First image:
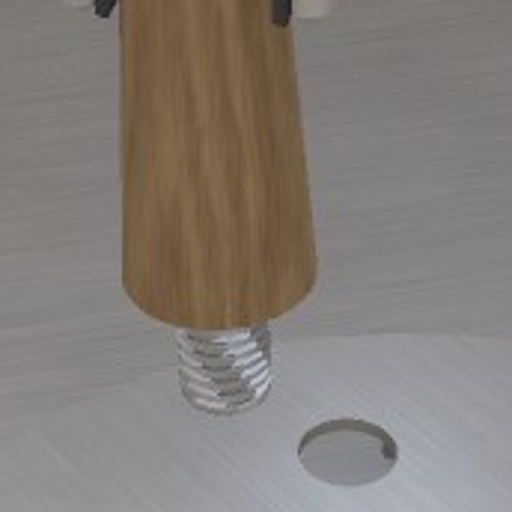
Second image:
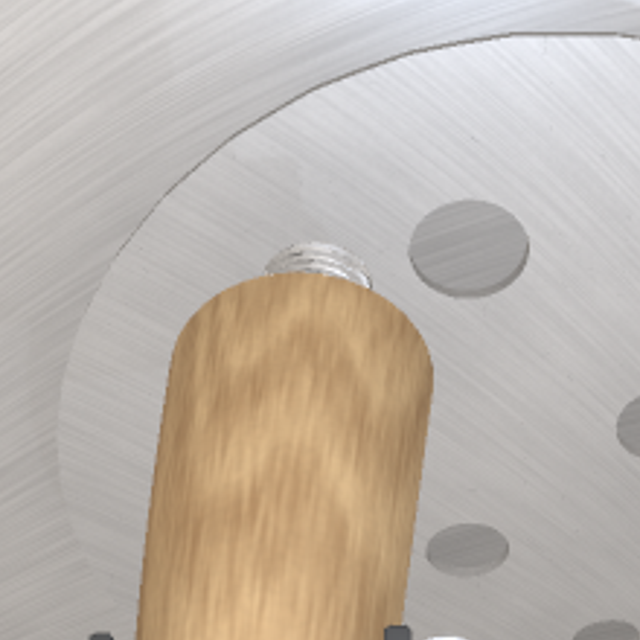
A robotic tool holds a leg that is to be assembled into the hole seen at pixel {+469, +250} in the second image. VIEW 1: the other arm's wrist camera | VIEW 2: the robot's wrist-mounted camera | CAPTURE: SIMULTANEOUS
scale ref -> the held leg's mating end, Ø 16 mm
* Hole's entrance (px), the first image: [347, 451]
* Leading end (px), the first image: [226, 387]
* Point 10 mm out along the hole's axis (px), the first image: [350, 406]
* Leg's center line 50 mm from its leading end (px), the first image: [210, 100]
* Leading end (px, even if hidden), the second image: [316, 287]
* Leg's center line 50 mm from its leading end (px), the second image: [276, 557]
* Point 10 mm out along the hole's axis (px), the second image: [474, 282]
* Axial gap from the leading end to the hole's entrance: 11.2 mm
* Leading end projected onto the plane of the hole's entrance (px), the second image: [320, 251]
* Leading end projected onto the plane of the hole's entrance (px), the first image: [228, 437]
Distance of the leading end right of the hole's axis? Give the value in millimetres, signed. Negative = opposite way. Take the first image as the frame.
-21.2
